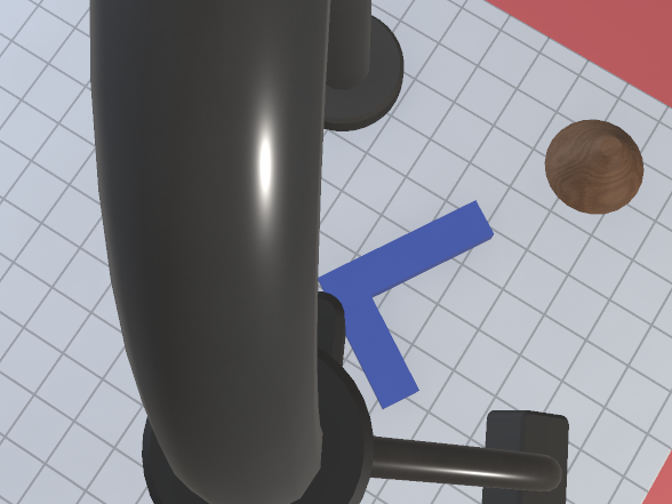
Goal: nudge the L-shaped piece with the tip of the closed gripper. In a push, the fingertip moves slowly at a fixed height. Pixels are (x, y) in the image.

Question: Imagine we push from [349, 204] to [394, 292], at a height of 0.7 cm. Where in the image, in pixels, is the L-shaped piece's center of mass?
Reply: [395, 292]

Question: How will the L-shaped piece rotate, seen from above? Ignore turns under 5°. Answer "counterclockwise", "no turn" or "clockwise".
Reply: no turn
